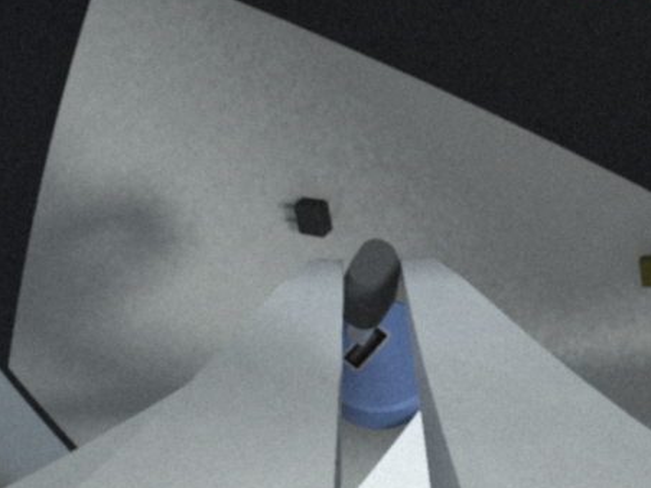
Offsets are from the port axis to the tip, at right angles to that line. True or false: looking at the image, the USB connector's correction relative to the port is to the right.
False

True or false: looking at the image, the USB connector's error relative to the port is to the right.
True

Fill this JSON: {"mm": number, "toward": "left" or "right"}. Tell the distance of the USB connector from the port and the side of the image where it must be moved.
{"mm": 0.7, "toward": "left"}

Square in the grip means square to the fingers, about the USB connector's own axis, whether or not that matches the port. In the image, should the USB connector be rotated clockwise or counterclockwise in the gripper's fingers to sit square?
counterclockwise

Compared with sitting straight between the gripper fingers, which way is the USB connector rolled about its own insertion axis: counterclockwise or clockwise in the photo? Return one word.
clockwise

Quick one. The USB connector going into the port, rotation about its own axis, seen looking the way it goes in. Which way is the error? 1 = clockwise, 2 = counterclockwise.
2

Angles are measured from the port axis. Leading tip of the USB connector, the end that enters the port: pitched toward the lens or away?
Away

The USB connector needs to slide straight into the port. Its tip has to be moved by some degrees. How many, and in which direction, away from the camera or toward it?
2 degrees, toward the camera.

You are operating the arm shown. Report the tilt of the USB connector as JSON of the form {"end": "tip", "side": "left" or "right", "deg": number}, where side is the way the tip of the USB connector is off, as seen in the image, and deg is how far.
{"end": "tip", "side": "left", "deg": 3}

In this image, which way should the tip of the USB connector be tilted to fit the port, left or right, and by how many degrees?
Right, 3 degrees

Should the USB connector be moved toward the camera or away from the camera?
toward the camera

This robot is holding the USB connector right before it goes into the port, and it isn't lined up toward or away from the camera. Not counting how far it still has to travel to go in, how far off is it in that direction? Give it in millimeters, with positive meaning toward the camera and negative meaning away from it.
-2.7 mm
